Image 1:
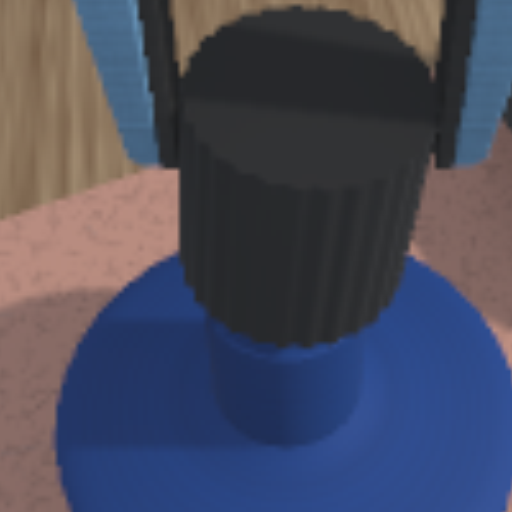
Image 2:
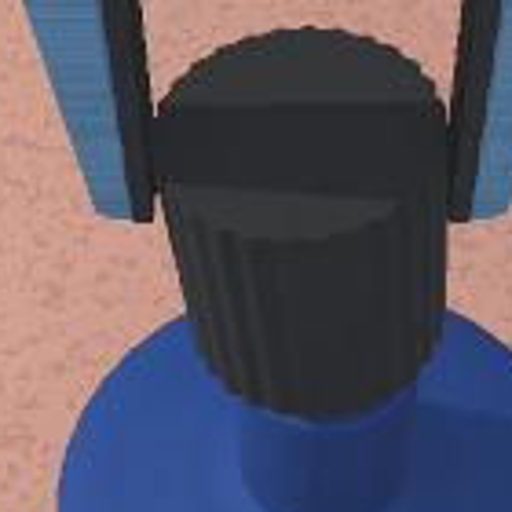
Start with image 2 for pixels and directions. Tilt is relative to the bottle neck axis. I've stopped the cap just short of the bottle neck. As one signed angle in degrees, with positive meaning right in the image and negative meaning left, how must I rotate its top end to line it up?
5°
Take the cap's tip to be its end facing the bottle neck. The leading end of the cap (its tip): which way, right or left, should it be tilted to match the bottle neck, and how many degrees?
Left, 5°
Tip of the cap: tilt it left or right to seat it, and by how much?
Left by 5°
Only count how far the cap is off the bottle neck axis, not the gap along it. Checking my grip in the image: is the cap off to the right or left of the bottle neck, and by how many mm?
Left, 0.8 mm
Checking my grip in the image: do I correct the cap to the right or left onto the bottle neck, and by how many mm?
Right, 0.8 mm
